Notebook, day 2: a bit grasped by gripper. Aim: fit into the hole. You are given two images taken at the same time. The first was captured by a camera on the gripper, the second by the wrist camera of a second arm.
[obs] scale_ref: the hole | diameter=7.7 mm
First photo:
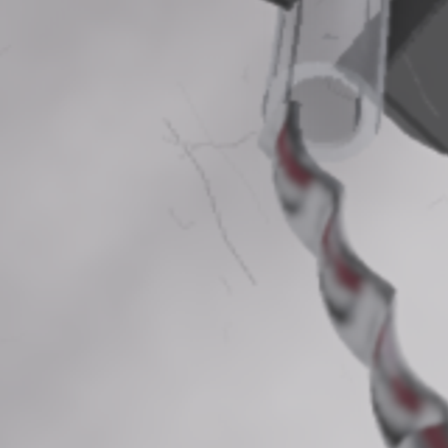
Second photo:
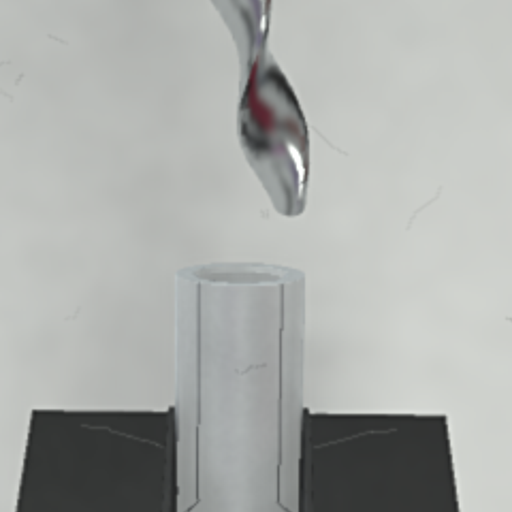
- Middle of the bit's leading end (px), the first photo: (279, 125)
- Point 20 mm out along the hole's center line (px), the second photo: (242, 50)

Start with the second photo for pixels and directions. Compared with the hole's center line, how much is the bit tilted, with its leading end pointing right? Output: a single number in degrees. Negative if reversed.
13
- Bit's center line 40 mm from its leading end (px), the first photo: (405, 396)
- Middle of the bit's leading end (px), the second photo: (288, 204)
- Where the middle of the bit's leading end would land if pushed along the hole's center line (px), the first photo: (284, 90)
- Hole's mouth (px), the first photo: (321, 113)
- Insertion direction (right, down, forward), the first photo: [-0.01, -0.62, 0.79]
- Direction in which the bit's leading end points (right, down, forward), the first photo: [-0.33, -0.60, 0.73]
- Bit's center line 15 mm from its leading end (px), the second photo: (252, 46)

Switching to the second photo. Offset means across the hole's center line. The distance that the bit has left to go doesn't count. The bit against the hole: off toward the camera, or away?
away

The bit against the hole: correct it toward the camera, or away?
toward the camera
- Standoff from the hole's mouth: 6.2 mm
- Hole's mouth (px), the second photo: (240, 273)
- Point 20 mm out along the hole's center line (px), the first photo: (307, 234)

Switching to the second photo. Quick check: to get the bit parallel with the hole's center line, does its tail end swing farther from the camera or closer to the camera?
Farther
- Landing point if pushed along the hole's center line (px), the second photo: (287, 272)
